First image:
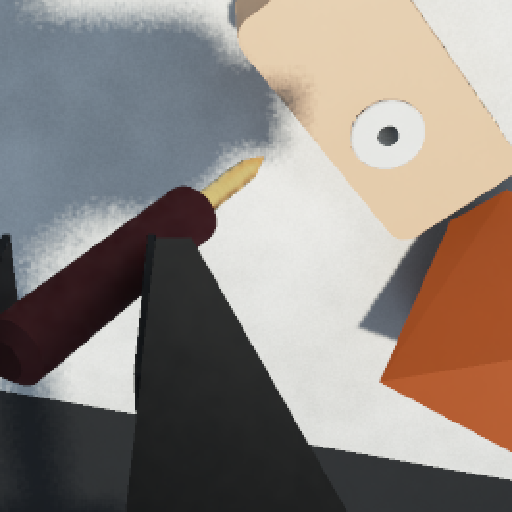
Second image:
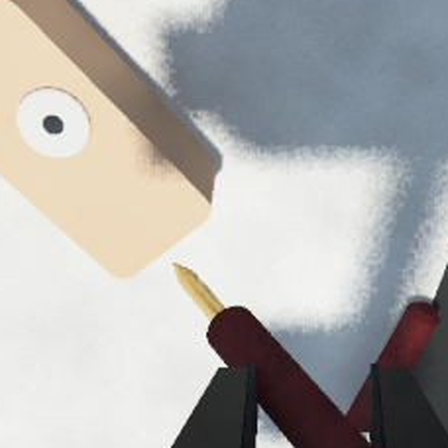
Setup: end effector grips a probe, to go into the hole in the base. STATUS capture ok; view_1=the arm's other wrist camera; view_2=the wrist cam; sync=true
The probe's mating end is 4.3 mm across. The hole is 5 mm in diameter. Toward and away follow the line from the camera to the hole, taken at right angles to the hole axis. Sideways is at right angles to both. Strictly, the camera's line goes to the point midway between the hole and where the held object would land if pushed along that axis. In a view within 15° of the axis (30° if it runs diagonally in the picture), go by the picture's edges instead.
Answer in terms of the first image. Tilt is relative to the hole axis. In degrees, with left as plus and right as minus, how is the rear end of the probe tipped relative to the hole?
+29°
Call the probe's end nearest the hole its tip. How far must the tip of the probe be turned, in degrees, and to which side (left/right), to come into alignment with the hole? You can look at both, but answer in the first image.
29 degrees, left
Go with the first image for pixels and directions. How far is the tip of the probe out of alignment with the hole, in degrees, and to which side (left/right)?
29 degrees, right
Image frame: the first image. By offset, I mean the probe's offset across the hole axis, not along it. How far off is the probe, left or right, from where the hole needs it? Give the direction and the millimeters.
25.9 mm left
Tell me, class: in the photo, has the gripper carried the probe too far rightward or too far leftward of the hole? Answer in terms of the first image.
It has carried it too far leftward.
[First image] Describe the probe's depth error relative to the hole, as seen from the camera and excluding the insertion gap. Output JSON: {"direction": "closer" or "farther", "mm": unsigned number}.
{"direction": "closer", "mm": 21.6}
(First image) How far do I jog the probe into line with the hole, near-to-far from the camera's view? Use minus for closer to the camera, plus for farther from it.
+21.6 mm
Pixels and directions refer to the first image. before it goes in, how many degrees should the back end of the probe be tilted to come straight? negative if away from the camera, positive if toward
-11°
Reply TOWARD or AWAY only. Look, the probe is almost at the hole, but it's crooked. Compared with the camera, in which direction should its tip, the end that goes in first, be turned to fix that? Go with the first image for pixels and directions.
TOWARD
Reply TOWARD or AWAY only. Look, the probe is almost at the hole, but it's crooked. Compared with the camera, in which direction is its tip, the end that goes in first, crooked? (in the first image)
AWAY
